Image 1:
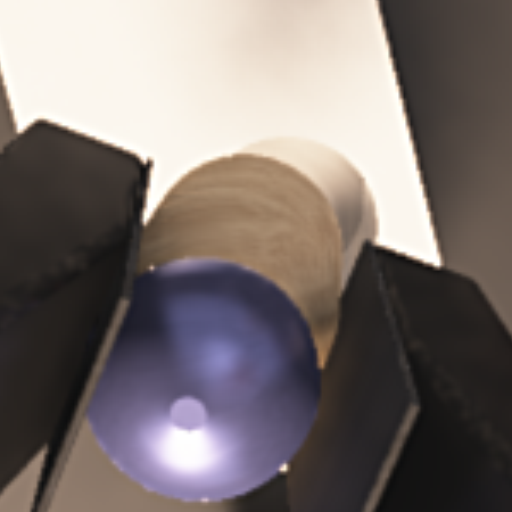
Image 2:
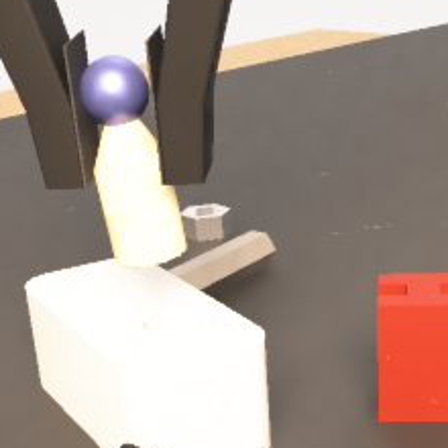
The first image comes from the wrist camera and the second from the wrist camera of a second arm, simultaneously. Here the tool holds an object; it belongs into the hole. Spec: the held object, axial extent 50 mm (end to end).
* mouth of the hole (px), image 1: (286, 227)
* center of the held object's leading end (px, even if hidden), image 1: (245, 249)
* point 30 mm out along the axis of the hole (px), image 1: (307, 305)
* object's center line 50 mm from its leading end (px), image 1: (188, 414)
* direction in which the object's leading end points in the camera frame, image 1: [0.10, -0.13, 0.99]
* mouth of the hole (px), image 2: (179, 322)
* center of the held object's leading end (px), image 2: (151, 254)
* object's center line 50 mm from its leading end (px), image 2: (106, 57)
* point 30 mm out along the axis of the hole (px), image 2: (168, 212)
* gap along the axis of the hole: 19 mm
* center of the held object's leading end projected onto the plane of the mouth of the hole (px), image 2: (158, 321)
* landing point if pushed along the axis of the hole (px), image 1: (238, 206)
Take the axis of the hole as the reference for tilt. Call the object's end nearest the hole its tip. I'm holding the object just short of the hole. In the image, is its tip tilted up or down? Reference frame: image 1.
Down
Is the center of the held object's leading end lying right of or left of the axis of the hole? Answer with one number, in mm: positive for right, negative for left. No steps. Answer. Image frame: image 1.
-5
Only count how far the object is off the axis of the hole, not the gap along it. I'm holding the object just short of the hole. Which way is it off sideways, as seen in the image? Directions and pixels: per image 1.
Left.
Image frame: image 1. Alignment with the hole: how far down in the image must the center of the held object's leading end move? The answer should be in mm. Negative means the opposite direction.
2
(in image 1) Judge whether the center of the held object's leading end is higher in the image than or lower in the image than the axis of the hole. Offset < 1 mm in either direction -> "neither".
higher
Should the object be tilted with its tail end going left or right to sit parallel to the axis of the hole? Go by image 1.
right
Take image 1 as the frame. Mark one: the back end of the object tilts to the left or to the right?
left
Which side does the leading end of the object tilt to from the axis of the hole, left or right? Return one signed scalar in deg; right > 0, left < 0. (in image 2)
6.6
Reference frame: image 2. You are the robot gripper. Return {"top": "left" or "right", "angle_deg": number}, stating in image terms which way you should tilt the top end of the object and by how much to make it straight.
{"top": "right", "angle_deg": 6.6}
